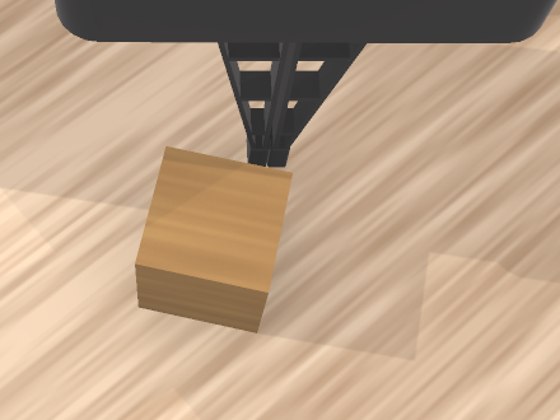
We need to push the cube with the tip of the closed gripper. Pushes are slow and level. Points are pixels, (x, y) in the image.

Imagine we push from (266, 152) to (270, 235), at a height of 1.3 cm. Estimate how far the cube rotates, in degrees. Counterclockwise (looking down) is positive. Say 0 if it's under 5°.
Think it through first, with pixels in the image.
In the image, it goes mostly down.
The center of mass is at (212, 242). Projected to the push's height, it's at (211, 252).
The push's line passes right of the center of mass.
Pushing down, right of the center of mass, turns it clockwise.
Answer: -22
